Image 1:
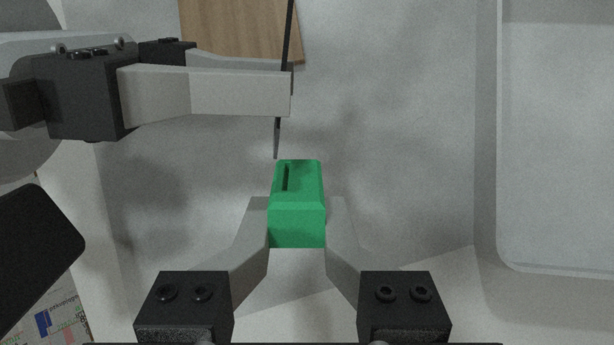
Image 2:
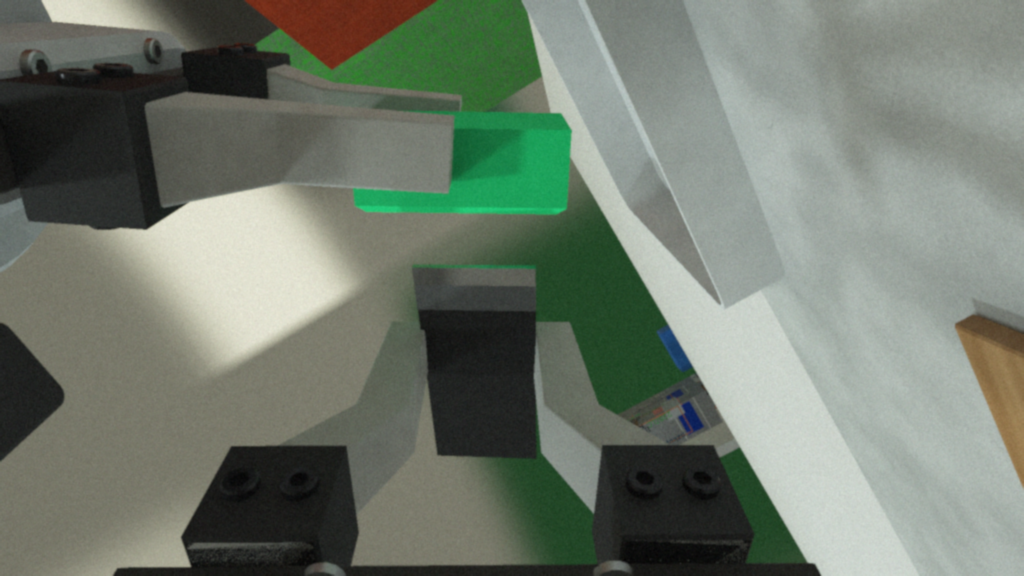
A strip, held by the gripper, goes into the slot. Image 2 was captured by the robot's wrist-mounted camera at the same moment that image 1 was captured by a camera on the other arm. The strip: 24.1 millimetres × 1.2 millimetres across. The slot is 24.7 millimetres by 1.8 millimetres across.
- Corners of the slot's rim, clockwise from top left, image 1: [285, 162], [289, 162], [287, 190], [281, 190]
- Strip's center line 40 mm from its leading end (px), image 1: [287, 25]
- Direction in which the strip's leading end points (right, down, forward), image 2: [-0.03, -0.84, -0.54]
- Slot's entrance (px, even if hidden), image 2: [475, 208]
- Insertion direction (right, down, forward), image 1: [0.00, 0.92, 0.39]
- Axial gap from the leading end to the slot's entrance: 10.6 mm
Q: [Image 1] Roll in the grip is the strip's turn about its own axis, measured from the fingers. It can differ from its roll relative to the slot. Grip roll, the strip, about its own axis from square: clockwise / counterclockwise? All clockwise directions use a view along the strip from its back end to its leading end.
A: Counterclockwise
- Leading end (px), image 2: [473, 266]
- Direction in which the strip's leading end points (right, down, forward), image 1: [-0.13, 0.93, 0.34]
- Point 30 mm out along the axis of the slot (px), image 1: [284, 91]
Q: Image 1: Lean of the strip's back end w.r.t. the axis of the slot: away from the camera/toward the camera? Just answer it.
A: Away
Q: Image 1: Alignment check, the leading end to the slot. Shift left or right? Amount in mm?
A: Right, 3.8 mm
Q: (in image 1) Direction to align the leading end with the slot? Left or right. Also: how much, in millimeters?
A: Right, 3.8 mm
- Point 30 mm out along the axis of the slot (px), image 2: [476, 342]
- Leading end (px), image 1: [274, 147]
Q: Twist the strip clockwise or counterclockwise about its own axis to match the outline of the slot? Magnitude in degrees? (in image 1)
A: Clockwise, 5 degrees
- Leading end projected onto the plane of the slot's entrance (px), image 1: [275, 175]
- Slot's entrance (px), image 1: [286, 175]
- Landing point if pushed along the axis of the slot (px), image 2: [473, 214]
